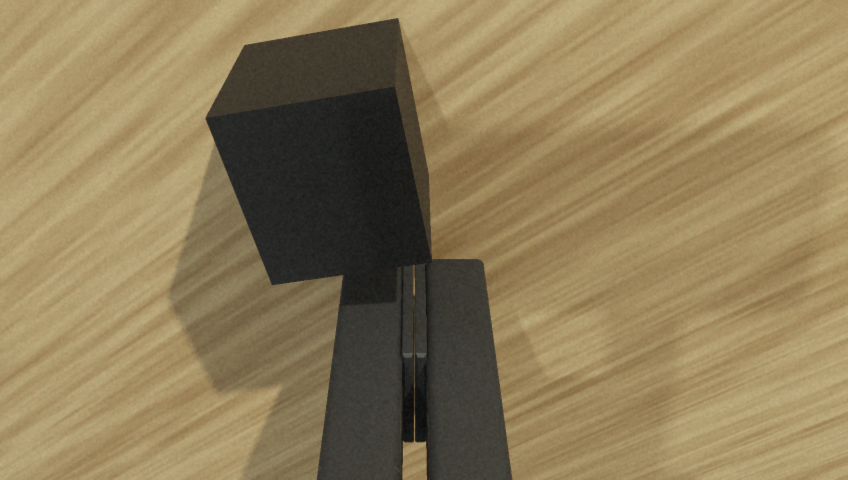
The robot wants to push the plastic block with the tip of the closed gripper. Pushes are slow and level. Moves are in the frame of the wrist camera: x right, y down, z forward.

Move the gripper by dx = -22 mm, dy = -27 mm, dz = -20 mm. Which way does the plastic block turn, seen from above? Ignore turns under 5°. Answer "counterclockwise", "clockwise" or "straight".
clockwise
